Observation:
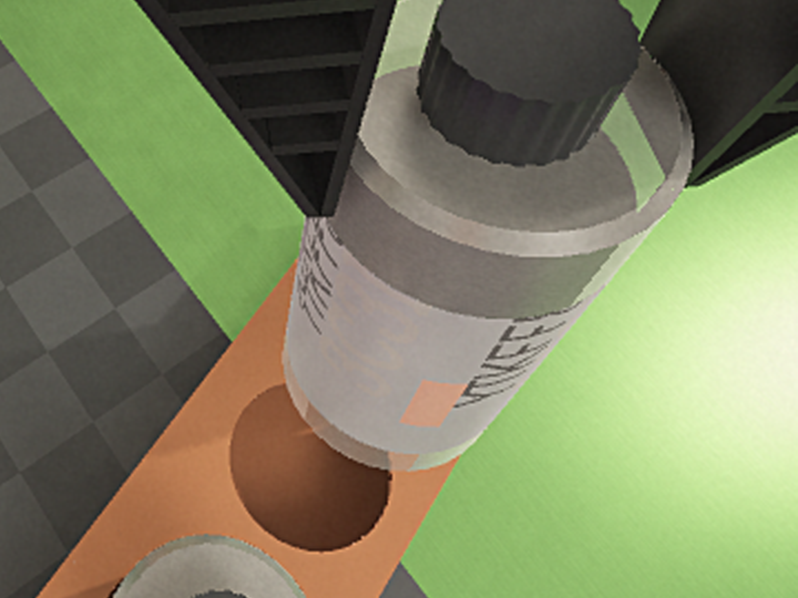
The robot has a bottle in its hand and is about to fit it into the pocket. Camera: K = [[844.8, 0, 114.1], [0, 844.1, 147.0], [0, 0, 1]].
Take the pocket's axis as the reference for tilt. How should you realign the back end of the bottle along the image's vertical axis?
Tilt it down

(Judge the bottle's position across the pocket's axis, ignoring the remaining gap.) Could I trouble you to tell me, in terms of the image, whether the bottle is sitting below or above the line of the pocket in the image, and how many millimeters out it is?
Above, 5.9 mm

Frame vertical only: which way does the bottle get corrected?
Toward the bottom

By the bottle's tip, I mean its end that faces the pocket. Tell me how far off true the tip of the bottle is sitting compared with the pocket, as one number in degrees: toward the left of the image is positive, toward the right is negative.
-7°

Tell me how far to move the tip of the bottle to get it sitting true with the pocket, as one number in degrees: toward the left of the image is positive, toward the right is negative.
7°
